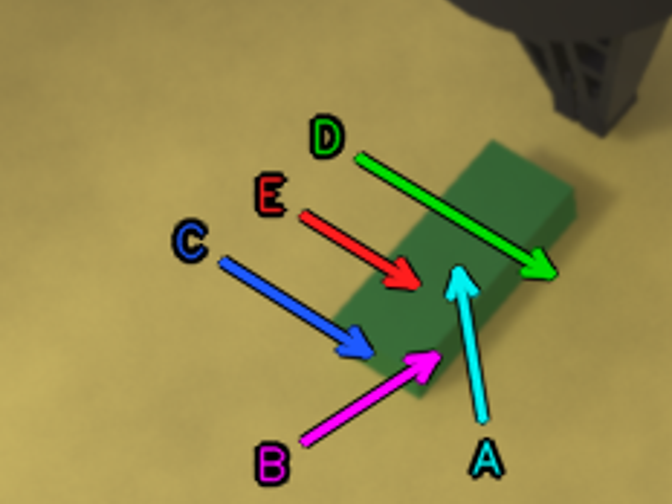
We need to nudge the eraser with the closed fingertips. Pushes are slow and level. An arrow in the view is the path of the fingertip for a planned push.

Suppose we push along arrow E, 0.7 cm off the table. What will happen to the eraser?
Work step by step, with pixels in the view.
The push goes from (304, 216) to (413, 283).
In the view, it goes mostly right.
The center of mass is at (456, 267). Projected to the push's height, it's at (455, 263).
The push's line passes below the center of mass.
Pushing right, below the center of mass, turns it counterclockwise.
Answer: It slides, and turns counterclockwise by about 20° (seen from above).
